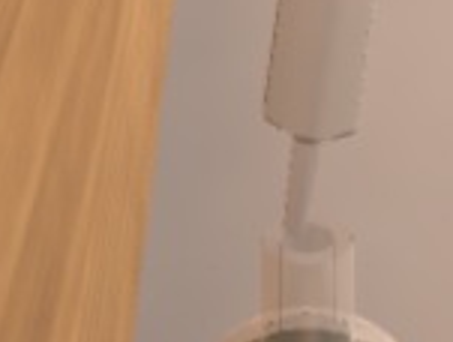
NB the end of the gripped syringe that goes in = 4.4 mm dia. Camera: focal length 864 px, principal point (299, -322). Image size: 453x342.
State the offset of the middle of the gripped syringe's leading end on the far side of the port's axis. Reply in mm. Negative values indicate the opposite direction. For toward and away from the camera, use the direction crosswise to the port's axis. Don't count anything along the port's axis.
-3.2
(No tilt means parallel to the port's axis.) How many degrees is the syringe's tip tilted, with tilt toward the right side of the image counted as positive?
-8°
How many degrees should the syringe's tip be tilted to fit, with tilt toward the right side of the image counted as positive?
8°
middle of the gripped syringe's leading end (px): (294, 231)
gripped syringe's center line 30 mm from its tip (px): (322, 28)
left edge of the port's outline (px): (280, 238)
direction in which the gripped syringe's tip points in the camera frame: [-0.14, 0.98, -0.11]
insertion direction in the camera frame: [0.00, 1.00, -0.09]
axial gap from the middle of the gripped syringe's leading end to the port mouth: 2.6 mm
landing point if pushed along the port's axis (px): (294, 249)
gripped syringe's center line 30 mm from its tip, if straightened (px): (293, 27)
